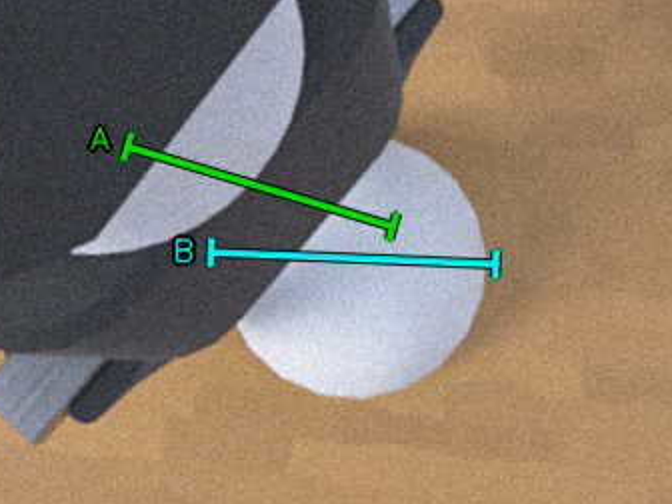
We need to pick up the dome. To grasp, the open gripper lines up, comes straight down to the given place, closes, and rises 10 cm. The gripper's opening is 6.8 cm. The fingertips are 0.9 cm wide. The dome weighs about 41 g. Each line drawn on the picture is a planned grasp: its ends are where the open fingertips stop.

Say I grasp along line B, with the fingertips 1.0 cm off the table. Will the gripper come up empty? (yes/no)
no
